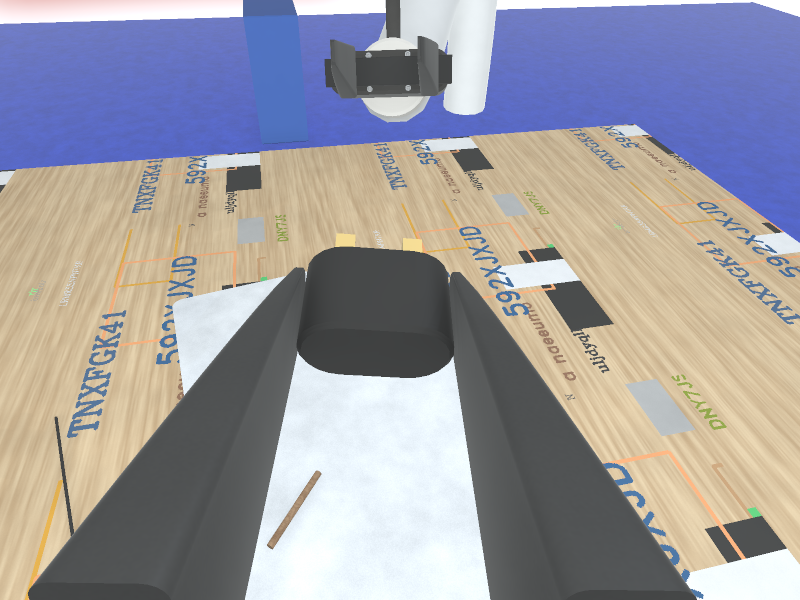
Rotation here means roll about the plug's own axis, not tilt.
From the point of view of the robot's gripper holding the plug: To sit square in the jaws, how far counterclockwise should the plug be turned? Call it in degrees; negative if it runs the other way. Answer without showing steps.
3
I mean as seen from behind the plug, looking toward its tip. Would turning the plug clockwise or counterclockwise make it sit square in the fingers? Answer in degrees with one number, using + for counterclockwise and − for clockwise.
3
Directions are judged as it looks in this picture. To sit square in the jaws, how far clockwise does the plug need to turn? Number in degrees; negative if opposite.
-3
